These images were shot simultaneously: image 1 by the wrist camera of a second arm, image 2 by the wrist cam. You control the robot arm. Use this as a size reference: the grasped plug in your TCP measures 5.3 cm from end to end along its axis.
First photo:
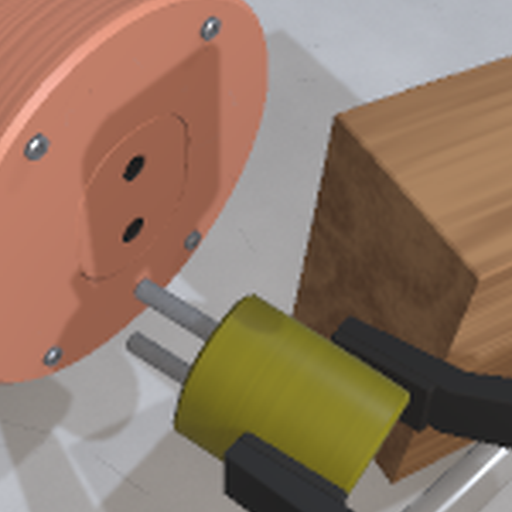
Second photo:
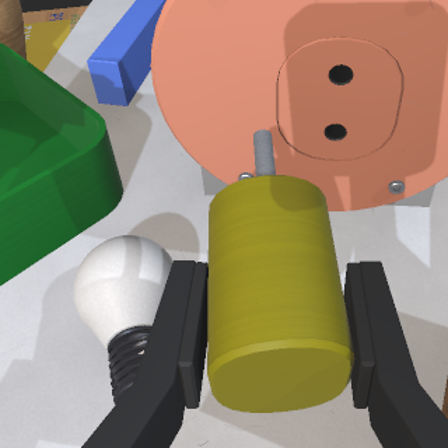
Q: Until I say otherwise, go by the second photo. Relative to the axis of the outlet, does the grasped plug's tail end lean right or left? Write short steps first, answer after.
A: Tip at [263, 161]
50 mm back along its center line: [280, 364]
If it were straight, that would be at [236, 353]
The difference has a component of 43.9 px right
At about 5.51 px/mm, that's 43.9 / 5.51 = 8.0 mm
Its tail end leans asin(8.0 / 50) = 9° that way, so its tip points left
Answer: right
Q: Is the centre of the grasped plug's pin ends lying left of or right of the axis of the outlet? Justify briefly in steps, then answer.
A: Tip at [263, 161], outlet at [338, 105]
Gap along the axis ≈ 17.5 mm
Pushed straight in, it lands at [269, 117]
Its miss has a component of 67.8 px left
Scale that way ≈ 3.72 px/mm
Offset = 67.8 / 3.72 = 18.2 mm
Answer: left
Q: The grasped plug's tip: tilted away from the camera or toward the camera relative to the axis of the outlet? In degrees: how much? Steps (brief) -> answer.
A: If it were straight, the grasped plug would be seen about 44° from end-on
It's seen about 49° from end-on
Its tail end leans 49 - 44 = 5° away from the camera, so its tip points toward the camera
Answer: toward, 5°
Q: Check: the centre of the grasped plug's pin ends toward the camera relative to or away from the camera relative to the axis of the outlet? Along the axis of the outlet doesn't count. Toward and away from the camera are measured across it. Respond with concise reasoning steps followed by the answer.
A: The second photo: tip at [263, 161], outlet at [338, 105]
The first photo: tip at [134, 314], outlet at [133, 200]
Let g be the gap along the axis, d the offset away from the second photo's camera, and s the offset to the right in the second photo
s ≈ -18.2 mm
In the second photo it looks 13.5 mm out along the axis: 0.61 g + 0.79 d + 0.08 s = 13.5
In the first photo it looks 13.0 mm out along the axis: 0.89 g + 0.37 d + 0.26 s = 13.0
Solving: g = 17.8 mm, d = 5.2 mm
Answer: away
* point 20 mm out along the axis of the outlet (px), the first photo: [208, 252]
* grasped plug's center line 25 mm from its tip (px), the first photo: [242, 382]
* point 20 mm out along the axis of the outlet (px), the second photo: [338, 156]
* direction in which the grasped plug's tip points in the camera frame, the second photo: [-0.09, -0.73, 0.68]
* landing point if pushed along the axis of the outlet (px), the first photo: [70, 266]
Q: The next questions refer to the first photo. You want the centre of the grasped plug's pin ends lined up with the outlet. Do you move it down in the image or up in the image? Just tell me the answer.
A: up
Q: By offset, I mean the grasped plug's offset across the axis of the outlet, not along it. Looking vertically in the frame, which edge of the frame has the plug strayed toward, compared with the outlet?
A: The bottom edge
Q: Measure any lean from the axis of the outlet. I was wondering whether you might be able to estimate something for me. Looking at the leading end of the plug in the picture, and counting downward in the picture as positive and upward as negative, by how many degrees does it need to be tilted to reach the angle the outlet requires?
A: -5°
